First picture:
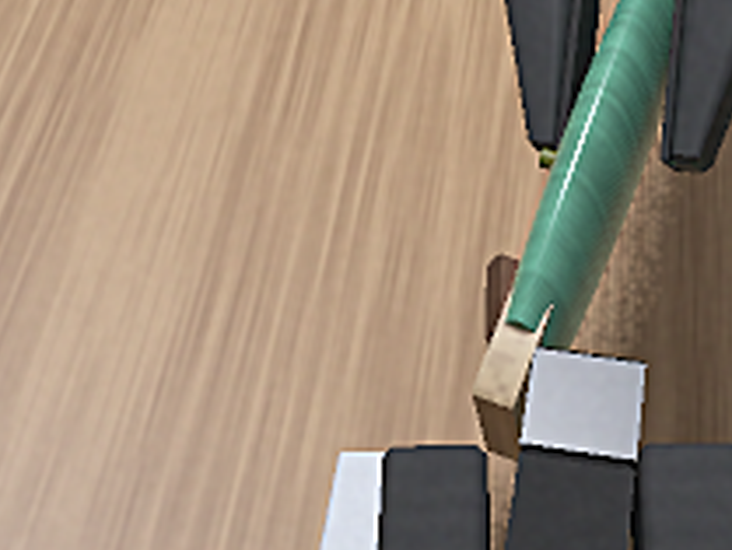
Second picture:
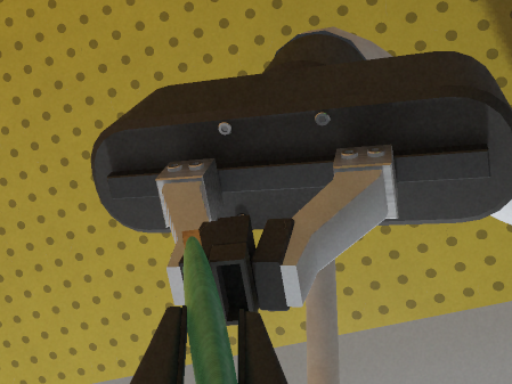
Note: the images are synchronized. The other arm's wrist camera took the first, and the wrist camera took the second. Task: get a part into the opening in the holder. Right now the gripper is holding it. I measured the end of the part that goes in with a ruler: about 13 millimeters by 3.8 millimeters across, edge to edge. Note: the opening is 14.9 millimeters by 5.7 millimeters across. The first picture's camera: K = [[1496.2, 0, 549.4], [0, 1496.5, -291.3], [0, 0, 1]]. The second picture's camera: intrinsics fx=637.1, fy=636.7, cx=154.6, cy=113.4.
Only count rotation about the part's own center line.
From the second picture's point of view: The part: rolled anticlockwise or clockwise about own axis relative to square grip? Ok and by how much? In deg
7.6° anticlockwise
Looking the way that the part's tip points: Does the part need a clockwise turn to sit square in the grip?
yes
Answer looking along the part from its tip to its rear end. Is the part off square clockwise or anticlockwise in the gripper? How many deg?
7.6° clockwise
